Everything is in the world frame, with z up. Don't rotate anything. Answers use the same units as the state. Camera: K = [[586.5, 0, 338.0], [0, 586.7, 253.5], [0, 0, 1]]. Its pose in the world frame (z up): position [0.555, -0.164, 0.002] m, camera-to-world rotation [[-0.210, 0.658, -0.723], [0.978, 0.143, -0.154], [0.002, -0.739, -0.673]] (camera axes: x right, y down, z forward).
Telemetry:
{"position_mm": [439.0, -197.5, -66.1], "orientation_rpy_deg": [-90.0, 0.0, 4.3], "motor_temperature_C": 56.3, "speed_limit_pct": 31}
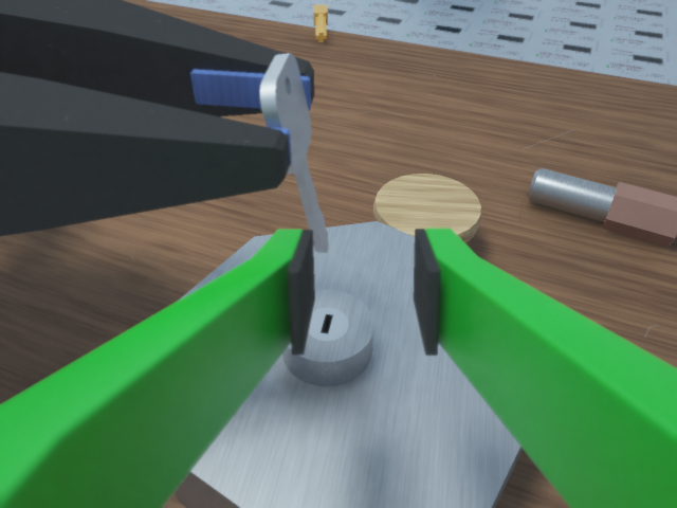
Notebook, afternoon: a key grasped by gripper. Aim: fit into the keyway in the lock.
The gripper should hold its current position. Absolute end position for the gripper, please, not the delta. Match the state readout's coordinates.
[439.0, -197.5, -66.1]

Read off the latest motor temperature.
56.3 C
